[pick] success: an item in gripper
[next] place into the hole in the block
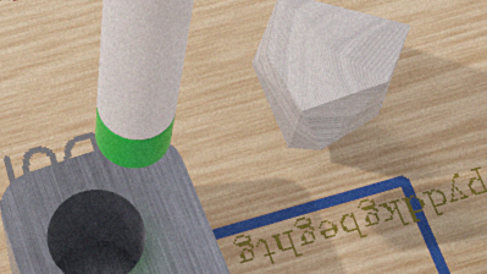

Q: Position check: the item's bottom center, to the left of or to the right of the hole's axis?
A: right

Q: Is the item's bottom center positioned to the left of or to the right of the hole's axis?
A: right

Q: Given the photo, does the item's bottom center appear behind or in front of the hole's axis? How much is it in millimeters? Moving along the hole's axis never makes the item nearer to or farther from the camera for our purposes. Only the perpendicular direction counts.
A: 8.0 mm behind

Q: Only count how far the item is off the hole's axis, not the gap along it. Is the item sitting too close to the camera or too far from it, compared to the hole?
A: Too far

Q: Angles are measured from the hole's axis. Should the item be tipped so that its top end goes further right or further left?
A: left

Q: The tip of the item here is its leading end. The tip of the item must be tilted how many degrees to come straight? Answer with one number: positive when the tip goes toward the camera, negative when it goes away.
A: -3°
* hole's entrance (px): [96, 236]
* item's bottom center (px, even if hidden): [133, 136]
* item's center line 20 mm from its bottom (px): [139, 75]
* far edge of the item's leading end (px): [133, 108]
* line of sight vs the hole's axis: 20 degrees
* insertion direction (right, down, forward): [-0.01, 0.54, 0.84]
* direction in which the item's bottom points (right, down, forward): [-0.04, 0.58, 0.82]
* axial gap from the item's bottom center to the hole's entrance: 24.8 mm
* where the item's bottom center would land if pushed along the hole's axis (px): [130, 193]
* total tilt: 3 degrees
